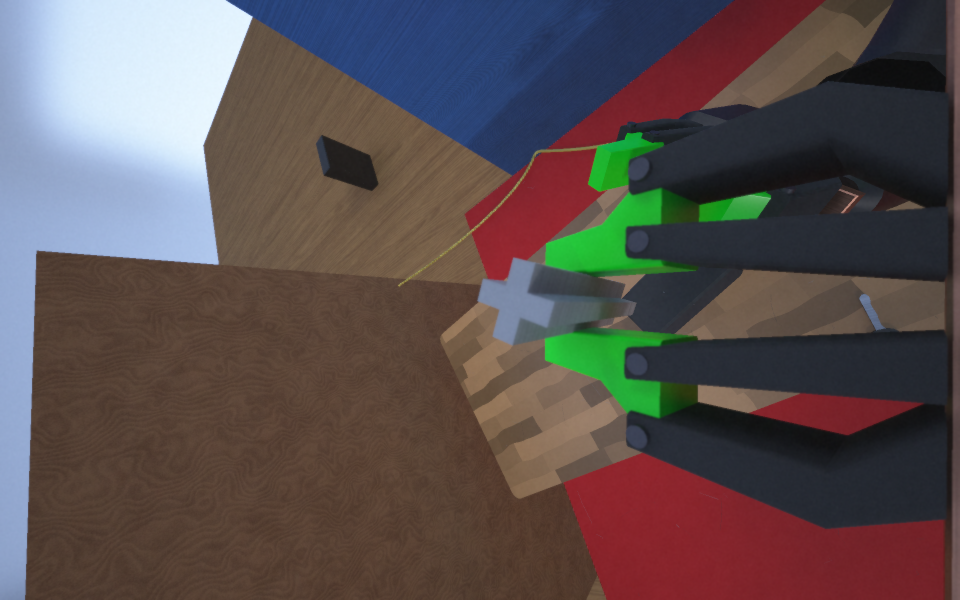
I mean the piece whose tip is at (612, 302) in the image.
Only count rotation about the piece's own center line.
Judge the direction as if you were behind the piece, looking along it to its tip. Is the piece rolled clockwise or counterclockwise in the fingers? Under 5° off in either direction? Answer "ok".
Clockwise
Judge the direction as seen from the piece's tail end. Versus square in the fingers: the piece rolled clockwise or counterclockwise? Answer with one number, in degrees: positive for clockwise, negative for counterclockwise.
17
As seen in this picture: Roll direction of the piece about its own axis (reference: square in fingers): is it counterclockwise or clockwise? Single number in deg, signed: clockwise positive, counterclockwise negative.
17
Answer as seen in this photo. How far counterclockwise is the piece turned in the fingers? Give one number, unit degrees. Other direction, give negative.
-17
